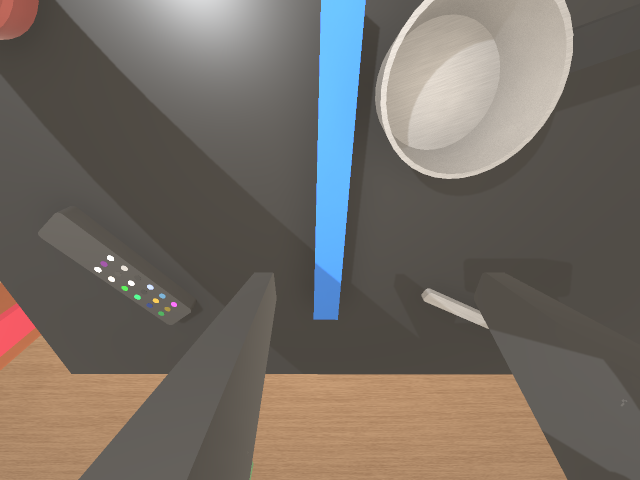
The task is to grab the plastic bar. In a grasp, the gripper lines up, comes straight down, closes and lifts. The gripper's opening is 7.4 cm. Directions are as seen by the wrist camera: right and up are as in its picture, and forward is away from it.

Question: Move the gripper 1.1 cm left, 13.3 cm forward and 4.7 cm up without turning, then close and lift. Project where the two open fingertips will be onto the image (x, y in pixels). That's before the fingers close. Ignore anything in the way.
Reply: (288, 204) and (372, 204)

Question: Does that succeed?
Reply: No.

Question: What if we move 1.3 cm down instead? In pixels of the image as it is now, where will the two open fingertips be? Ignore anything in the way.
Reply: (275, 321) and (477, 320)

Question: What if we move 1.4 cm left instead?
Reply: (236, 285) and (438, 285)
